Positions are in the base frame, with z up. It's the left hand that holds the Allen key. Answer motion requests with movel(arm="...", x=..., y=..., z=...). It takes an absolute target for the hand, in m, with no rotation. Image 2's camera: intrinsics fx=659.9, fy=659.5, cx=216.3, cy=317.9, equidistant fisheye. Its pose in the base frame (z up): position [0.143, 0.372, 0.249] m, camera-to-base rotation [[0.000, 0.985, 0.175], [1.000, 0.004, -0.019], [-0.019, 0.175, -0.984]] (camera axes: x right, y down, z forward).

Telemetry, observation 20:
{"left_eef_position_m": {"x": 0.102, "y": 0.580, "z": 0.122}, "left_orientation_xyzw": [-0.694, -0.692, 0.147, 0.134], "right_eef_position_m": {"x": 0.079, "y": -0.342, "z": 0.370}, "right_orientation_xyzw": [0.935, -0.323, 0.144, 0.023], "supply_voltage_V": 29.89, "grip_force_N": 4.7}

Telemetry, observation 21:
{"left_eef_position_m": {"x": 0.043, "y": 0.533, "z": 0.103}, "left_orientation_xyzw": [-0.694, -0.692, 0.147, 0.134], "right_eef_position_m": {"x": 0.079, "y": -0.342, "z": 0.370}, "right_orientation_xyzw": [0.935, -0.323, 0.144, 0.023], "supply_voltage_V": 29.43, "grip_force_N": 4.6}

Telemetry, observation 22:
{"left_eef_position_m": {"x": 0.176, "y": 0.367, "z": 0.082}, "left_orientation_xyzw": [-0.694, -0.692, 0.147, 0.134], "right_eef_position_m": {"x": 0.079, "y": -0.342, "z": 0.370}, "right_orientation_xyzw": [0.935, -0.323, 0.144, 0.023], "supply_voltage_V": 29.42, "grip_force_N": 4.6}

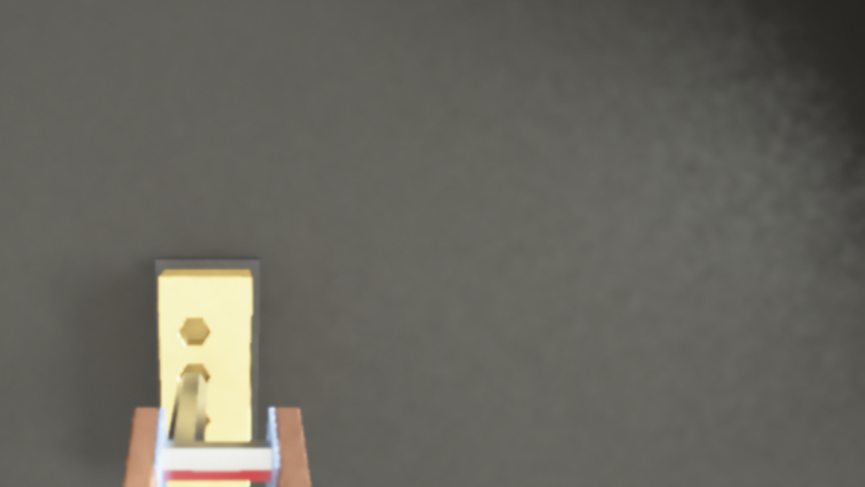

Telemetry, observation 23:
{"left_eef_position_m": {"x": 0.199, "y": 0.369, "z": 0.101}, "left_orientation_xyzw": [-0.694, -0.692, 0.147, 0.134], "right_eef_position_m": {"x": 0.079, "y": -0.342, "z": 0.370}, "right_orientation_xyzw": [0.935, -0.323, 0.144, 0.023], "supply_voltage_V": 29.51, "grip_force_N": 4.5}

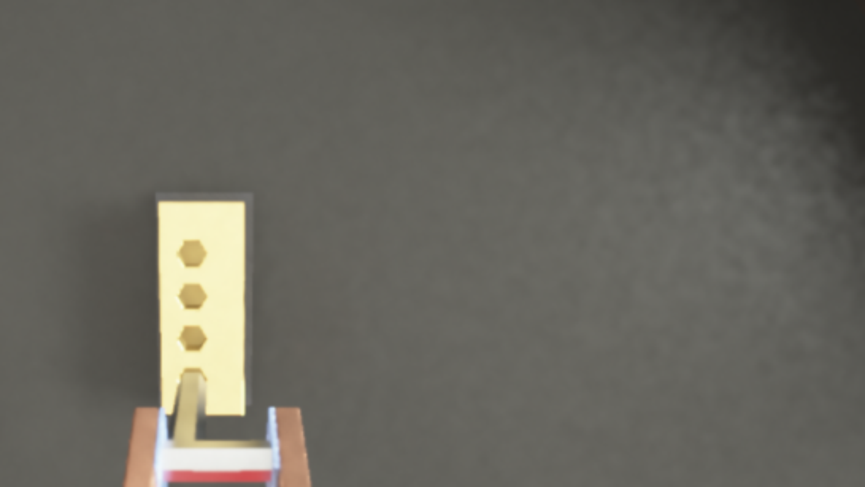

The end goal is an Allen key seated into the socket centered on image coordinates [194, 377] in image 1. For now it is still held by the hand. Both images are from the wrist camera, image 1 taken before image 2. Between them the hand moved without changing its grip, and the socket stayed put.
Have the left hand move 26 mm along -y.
movel(arm="left", x=0.199, y=0.343, z=0.101)
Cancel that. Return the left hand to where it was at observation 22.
movel(arm="left", x=0.176, y=0.367, z=0.082)
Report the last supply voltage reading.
29.51 V
